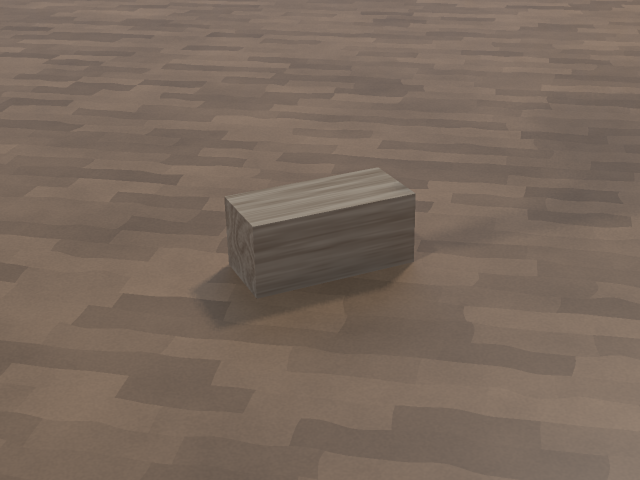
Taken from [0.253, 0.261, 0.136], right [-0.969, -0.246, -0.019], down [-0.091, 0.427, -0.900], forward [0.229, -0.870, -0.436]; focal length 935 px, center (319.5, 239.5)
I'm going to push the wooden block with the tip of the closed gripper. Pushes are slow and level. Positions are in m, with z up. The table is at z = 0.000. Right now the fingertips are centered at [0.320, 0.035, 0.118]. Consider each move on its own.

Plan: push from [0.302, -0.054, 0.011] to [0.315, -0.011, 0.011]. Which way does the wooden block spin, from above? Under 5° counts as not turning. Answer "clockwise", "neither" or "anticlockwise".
clockwise

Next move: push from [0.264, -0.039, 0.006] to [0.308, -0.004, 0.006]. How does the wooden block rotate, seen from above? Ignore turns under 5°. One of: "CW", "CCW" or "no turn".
no turn

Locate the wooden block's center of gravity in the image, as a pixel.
[320, 229]

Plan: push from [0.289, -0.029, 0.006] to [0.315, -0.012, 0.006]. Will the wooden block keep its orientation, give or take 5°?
No.

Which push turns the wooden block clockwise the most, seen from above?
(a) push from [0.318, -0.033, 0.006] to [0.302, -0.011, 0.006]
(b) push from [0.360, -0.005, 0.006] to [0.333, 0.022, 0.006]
(a)

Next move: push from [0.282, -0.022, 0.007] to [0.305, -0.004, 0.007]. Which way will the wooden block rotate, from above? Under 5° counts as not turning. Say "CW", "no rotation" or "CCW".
no rotation
